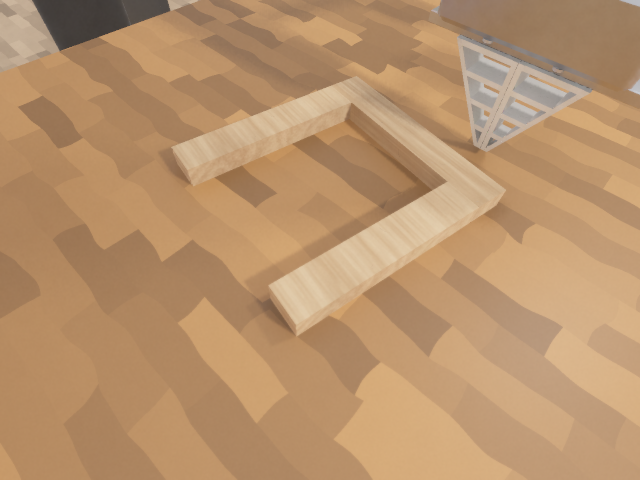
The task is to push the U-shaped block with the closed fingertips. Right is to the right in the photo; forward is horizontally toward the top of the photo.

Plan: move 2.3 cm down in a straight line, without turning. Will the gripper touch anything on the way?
Yes
